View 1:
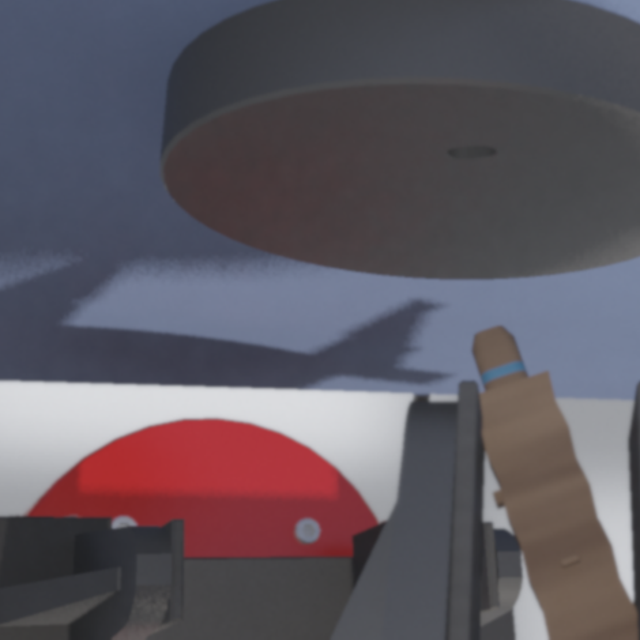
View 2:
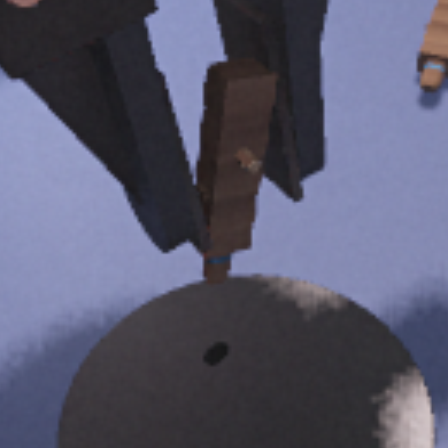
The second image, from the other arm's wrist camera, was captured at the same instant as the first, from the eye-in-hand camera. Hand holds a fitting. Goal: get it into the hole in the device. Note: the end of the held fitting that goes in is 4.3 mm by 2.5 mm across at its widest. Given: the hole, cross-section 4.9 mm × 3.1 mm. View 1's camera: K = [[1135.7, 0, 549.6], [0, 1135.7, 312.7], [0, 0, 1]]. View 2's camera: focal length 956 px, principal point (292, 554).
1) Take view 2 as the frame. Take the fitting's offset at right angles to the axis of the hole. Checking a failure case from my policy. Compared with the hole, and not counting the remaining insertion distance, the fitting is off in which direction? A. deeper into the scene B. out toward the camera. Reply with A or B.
A
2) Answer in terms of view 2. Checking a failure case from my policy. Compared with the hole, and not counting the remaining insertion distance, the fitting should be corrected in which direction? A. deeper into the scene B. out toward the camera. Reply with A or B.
B
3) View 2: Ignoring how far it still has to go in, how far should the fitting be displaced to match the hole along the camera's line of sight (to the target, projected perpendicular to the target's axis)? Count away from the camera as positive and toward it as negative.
-1 mm
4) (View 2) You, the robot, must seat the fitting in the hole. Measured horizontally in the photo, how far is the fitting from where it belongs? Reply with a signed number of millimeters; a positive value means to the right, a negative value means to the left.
+2 mm
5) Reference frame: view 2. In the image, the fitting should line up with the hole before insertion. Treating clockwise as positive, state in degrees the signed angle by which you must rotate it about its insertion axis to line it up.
-15.7°
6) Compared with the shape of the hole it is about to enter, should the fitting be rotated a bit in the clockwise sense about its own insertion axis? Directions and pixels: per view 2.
No
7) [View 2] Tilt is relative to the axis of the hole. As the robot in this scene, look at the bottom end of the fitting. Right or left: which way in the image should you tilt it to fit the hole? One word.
right
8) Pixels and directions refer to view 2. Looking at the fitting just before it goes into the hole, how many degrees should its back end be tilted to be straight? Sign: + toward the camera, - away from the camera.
+14.9°
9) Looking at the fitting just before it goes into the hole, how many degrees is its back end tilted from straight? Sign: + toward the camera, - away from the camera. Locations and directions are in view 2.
-14.9°
